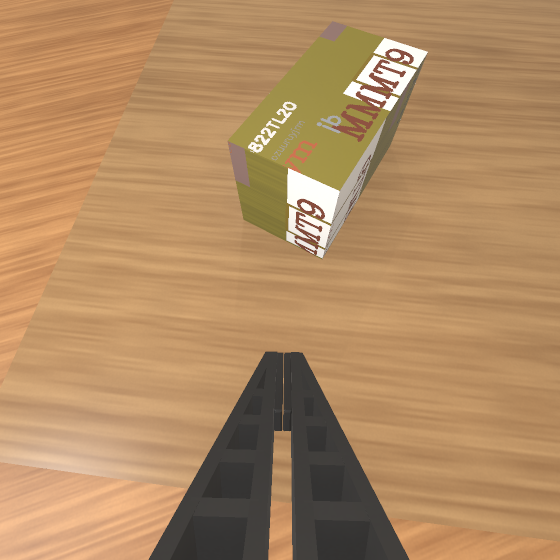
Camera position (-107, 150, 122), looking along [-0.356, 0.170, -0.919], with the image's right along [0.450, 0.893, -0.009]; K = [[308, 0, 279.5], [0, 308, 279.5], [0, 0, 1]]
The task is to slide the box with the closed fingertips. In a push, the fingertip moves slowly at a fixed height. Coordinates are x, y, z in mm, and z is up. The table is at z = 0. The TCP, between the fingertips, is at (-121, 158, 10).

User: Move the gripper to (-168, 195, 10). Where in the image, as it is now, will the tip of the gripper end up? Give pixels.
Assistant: (311, 222)

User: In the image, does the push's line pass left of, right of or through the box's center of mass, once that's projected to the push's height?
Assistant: Through it

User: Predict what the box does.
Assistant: It slides along with almost no turn.
